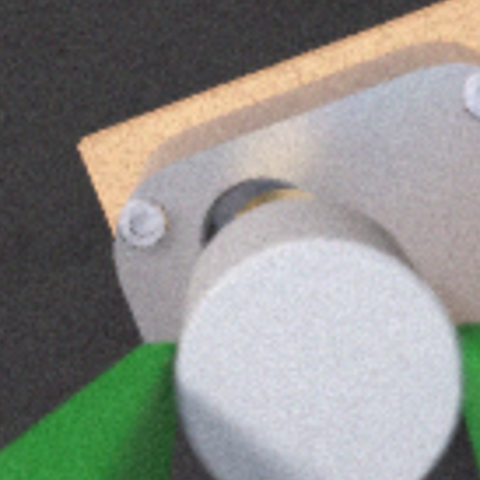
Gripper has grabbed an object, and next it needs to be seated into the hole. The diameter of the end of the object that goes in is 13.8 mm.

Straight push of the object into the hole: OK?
Not yet. Tilt the object's back end 2 degrees left and 5 degrees down in the image, pivoting on its tip. Move the object 2.6 mm left. Then push it straight in.

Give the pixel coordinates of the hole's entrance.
[264, 240]

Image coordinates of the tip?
[286, 245]

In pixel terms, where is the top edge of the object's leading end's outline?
[286, 188]

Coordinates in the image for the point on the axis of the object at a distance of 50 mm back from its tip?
[307, 332]

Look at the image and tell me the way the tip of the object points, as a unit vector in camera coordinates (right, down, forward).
[0.00, -0.07, 1.00]

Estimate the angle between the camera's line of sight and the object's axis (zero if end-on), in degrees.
9 degrees

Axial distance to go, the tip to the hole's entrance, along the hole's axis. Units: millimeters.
Hard to tell when looking along the axis: roughly 0 to 13 mm. A side view would settle it.

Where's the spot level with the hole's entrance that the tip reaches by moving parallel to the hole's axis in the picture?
[285, 239]

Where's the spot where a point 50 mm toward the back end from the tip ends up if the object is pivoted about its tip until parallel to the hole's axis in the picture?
[287, 379]
